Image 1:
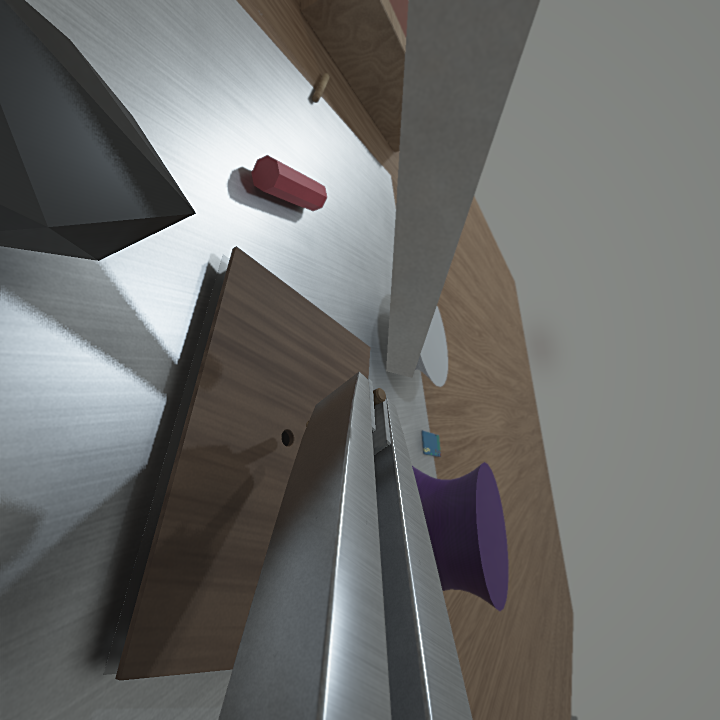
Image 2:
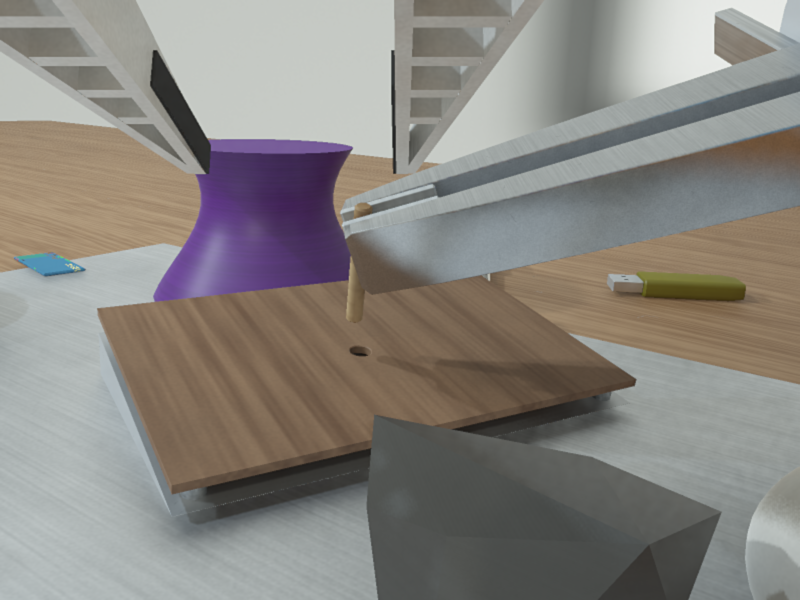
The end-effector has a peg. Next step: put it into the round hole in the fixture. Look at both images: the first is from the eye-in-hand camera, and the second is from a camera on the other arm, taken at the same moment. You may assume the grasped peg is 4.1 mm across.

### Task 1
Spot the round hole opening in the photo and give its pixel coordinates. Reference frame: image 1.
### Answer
[287, 438]

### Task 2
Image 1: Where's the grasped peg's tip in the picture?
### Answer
[310, 427]

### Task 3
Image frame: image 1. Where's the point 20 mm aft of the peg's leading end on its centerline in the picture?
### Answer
[352, 407]

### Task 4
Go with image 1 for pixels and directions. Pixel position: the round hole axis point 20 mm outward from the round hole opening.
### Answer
[333, 428]

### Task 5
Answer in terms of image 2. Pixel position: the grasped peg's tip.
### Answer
[354, 319]

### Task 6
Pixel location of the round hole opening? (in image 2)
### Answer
[360, 350]

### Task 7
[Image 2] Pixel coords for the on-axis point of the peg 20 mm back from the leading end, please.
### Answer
[359, 250]

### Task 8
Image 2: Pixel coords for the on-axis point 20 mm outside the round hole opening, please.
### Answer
[367, 279]

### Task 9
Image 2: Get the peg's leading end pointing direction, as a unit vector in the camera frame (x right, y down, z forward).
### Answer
[-0.10, 0.82, 0.56]

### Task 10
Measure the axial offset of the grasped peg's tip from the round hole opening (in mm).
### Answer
9.3

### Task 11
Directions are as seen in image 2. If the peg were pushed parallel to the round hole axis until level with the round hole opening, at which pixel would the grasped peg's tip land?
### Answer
[351, 351]

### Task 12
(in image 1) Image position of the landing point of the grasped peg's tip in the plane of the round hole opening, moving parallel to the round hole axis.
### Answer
[289, 431]

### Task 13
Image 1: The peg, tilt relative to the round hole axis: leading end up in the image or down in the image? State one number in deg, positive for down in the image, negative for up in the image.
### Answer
9

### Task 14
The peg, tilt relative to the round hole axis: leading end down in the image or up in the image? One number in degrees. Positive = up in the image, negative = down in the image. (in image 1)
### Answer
-9

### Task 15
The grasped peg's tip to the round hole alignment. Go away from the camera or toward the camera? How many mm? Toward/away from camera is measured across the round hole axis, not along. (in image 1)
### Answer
1.5 mm toward

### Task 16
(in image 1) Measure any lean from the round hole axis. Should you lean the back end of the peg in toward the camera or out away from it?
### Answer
away

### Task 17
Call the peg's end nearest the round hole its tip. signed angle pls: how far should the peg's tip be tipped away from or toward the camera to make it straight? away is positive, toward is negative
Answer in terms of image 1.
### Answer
-6°

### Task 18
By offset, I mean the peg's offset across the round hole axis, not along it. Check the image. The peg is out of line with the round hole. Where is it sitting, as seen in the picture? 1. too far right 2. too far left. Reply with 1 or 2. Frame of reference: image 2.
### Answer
2
